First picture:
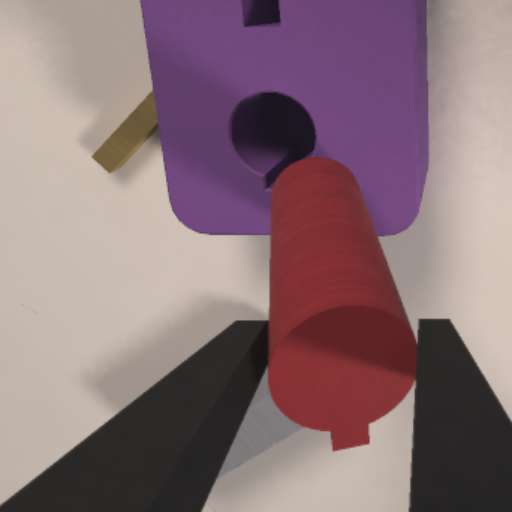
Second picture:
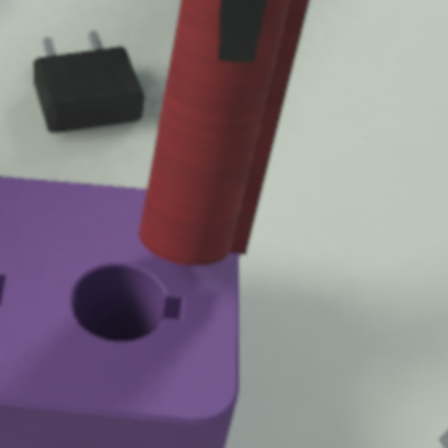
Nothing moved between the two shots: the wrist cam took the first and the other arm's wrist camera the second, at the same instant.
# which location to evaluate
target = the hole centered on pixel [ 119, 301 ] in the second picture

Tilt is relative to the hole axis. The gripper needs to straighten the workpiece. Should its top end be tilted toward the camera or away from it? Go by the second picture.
toward
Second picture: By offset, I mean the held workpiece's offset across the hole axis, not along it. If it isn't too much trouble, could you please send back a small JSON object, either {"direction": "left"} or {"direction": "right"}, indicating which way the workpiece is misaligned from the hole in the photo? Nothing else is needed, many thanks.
{"direction": "right"}
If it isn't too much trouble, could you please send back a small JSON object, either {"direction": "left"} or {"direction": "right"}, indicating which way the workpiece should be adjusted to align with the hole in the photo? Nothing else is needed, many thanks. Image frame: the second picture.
{"direction": "left"}
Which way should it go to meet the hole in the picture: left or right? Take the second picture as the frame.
Left
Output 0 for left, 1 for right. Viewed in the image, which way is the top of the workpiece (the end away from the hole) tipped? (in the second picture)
1
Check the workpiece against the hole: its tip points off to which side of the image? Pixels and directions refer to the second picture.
Left
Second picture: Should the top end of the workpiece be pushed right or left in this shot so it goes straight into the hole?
Left.
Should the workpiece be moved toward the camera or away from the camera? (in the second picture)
toward the camera
